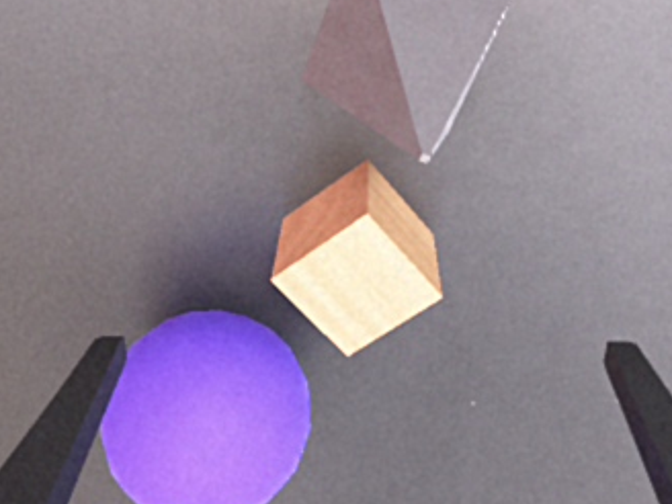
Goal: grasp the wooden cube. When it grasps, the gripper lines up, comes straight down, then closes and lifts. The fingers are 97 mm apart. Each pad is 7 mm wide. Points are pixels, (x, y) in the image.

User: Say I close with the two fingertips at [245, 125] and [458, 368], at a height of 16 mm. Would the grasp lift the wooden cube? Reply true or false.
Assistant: true
